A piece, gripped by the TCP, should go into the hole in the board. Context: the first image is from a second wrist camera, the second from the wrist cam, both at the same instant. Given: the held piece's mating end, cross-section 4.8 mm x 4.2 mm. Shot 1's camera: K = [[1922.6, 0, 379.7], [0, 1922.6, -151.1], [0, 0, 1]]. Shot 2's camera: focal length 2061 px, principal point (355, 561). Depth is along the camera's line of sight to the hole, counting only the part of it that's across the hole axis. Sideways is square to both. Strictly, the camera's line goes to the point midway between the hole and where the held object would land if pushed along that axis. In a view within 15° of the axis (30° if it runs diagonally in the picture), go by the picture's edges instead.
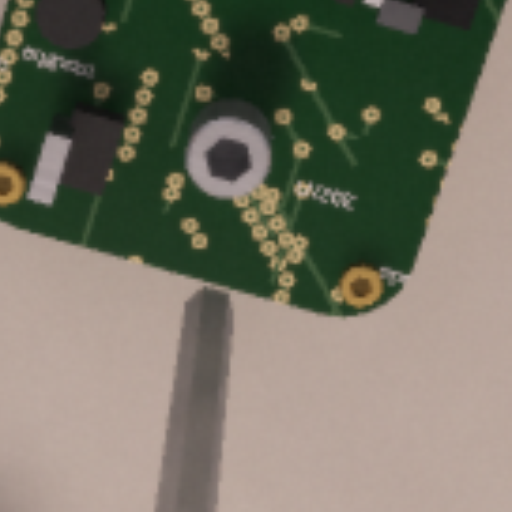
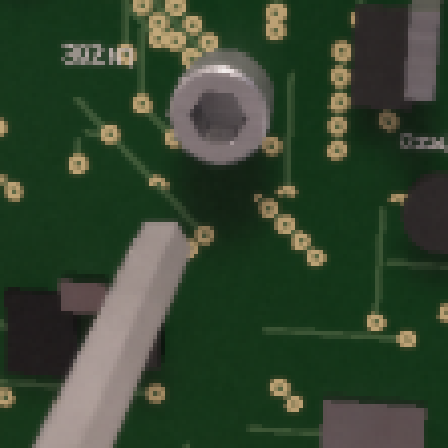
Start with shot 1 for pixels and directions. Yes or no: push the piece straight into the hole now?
Yes. It's lined up and straight, so push it straight in.
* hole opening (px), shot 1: (228, 159)
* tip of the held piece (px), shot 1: (209, 307)
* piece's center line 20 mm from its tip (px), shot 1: (197, 414)
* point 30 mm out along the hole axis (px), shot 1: (215, 273)
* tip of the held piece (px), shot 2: (161, 246)
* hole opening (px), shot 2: (218, 117)
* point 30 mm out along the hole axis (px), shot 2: (173, 216)
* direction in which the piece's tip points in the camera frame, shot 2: [0.06, -0.46, 0.88]
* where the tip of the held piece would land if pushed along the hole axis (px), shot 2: (219, 117)
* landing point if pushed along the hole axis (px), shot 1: (227, 159)
